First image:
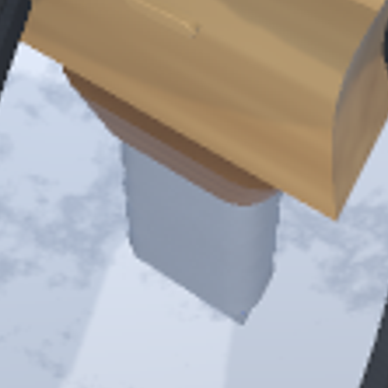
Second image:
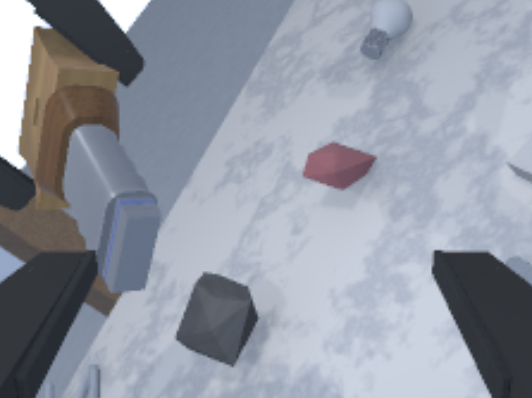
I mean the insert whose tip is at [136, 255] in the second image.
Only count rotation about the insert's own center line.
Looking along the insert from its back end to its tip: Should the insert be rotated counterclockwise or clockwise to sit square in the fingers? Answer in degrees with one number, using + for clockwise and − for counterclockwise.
-31.3
